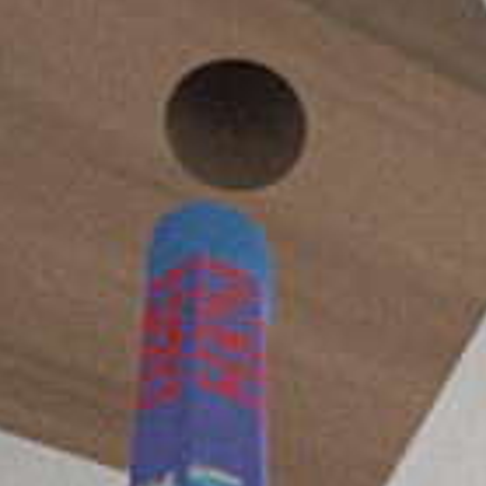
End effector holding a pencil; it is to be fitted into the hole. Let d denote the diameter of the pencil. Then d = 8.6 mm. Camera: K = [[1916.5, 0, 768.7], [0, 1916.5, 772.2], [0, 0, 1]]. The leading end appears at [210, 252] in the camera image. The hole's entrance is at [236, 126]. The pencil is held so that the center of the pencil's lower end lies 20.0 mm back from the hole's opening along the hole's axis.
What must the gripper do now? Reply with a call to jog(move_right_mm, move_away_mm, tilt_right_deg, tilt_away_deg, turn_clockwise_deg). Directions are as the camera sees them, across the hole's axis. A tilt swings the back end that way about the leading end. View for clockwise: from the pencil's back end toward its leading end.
jog(3.9, -0.1, 5, 4, 0)
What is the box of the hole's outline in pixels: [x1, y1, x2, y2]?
[163, 58, 307, 191]
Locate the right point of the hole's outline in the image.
[306, 117]
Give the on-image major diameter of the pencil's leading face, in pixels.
95
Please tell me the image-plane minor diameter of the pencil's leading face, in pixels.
83
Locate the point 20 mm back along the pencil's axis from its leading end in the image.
[205, 380]
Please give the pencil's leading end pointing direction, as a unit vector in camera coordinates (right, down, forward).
[-0.20, -0.62, 0.76]
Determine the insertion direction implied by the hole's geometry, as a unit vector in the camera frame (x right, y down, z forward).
[-0.29, -0.66, 0.69]
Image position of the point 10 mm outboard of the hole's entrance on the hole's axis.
[249, 182]
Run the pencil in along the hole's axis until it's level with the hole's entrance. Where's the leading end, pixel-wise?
[187, 134]
